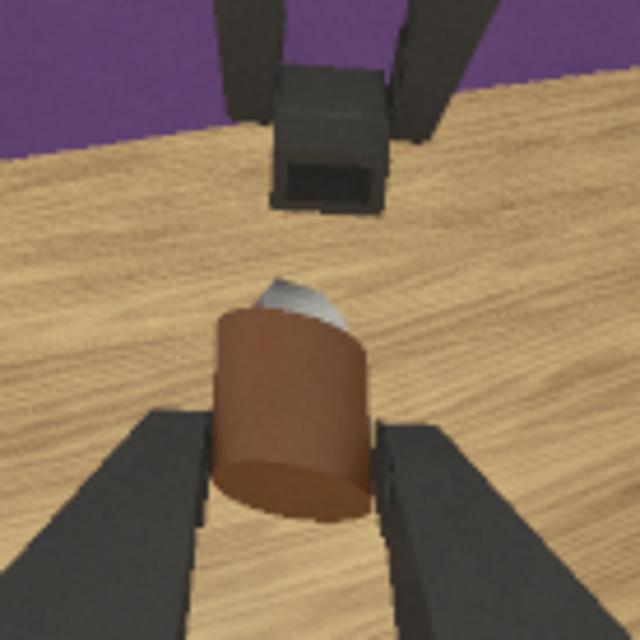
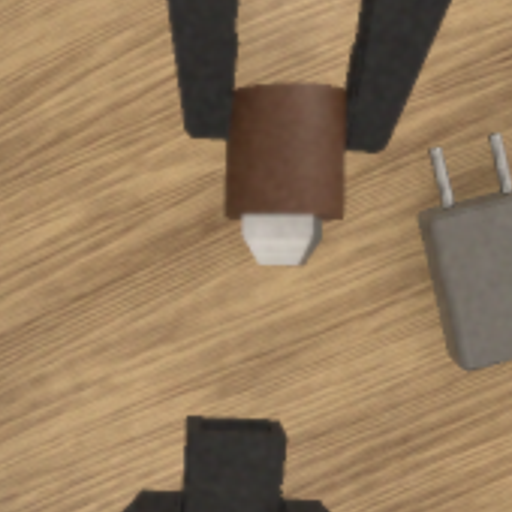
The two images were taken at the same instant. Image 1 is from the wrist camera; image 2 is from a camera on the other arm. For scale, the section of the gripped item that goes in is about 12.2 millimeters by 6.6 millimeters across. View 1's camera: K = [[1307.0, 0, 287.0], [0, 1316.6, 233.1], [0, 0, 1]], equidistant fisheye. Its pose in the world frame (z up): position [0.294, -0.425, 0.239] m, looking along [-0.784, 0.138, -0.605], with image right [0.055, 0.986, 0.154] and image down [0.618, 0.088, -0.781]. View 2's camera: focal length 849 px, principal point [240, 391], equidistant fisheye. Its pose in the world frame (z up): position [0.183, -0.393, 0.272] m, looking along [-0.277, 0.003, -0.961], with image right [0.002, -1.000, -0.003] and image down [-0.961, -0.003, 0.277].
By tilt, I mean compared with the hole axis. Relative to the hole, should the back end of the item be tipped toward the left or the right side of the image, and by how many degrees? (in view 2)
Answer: Toward the right side, 3 degrees
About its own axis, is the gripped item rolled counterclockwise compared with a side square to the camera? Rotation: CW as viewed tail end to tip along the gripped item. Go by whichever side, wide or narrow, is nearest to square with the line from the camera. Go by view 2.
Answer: No
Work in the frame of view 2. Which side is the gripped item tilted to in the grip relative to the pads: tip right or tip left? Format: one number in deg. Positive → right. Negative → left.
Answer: 2
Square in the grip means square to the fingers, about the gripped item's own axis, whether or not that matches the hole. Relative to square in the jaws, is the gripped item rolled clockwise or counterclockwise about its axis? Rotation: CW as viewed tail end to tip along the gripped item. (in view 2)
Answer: Clockwise
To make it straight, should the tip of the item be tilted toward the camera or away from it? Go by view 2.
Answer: The tip should be tilted 7° away from the camera.
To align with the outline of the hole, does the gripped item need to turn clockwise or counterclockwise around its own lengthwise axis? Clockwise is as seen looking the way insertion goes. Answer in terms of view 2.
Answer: Counterclockwise
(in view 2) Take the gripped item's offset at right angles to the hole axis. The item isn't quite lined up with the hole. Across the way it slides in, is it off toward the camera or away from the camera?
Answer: toward
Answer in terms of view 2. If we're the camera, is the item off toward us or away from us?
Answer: toward us
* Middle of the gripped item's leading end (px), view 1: [292, 292]
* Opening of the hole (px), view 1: [329, 183]
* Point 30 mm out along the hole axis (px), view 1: [329, 325]
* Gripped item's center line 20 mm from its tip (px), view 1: [293, 420]
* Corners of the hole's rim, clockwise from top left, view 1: [288, 162], [373, 167], [368, 204], [285, 199]
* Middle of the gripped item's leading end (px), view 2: [281, 265]
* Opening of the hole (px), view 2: [235, 426]
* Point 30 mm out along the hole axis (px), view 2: [247, 260]
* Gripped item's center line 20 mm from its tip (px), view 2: [284, 149]
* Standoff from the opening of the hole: 29.9 mm
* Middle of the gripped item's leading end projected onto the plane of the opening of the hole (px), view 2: [268, 435]
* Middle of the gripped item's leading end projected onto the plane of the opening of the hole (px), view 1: [296, 152]
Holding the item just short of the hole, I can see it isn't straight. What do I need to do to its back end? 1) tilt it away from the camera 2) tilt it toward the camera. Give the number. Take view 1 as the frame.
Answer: 2
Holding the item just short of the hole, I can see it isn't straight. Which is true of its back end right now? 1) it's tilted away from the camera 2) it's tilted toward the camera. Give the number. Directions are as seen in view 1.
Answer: 1
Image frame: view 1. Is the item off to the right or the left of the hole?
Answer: It's off to the left.
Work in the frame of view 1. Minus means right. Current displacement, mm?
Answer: 5.0 mm
